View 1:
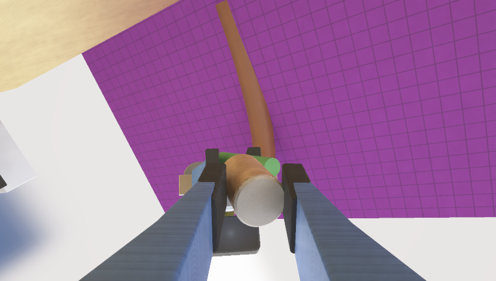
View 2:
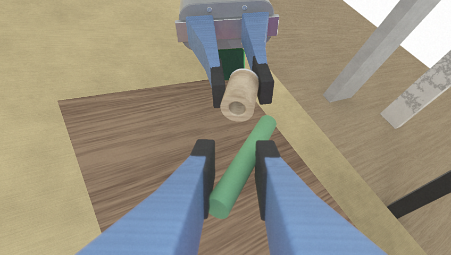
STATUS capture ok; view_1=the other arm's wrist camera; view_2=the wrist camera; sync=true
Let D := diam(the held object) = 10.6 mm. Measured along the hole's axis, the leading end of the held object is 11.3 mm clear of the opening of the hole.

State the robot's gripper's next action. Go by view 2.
Swing the held object's rear end 13.6° right and 10.3° away from the camera, pivoting on its tip. Shift the held object 20.8 mm left and 3.5 mm away from the camera. Then push it straight in.
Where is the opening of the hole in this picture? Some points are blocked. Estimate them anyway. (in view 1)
(241, 175)
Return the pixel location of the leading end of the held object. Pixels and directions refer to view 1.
(272, 167)
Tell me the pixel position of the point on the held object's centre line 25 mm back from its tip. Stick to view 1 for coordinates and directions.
(251, 163)
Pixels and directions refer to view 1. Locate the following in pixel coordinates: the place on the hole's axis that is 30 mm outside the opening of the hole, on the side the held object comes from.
(228, 158)
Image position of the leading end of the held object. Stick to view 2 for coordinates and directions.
(267, 122)
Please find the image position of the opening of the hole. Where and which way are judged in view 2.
(236, 109)
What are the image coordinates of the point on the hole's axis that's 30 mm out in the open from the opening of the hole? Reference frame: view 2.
(228, 142)
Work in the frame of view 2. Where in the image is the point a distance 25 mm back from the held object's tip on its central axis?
(254, 145)
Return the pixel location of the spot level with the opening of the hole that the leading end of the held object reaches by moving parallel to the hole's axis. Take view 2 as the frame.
(269, 111)
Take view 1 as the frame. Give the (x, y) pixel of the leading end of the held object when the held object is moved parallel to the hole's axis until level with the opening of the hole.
(279, 173)
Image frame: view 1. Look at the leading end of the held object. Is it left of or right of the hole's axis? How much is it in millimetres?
21.0 mm right
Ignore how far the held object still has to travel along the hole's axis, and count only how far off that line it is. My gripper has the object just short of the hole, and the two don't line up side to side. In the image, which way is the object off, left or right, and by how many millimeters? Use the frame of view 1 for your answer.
Right, 21.0 mm
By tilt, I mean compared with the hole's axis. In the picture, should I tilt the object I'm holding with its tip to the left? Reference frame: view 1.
Yes
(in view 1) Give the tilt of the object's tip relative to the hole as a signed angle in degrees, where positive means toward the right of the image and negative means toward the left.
+12.5°
